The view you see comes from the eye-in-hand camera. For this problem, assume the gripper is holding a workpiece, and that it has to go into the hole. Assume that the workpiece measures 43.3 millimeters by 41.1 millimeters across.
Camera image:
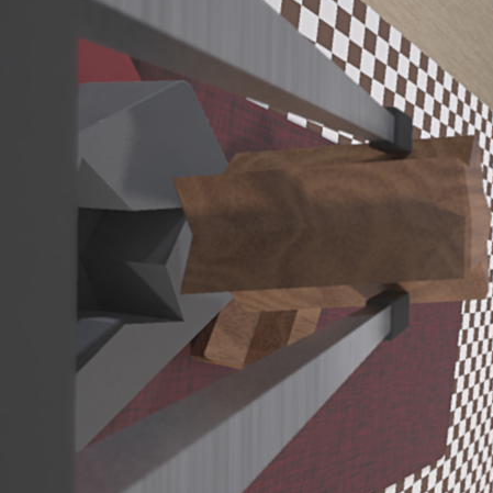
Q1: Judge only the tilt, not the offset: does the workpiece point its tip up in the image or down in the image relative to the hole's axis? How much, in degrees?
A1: 8 degrees down
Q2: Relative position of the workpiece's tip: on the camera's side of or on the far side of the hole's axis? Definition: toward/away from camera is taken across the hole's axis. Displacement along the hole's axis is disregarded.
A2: far side
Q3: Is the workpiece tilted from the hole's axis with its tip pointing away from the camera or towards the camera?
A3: towards
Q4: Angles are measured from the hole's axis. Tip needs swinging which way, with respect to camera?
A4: Away from the camera.
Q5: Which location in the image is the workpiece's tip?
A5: [221, 233]
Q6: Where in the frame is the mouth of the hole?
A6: [110, 268]
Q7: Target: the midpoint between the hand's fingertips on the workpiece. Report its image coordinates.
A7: [397, 222]
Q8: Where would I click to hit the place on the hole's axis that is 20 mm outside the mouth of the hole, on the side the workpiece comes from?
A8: [176, 275]
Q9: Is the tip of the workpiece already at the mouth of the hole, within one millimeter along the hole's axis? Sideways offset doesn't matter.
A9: no
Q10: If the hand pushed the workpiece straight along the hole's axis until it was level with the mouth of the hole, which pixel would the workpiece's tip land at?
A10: [179, 230]
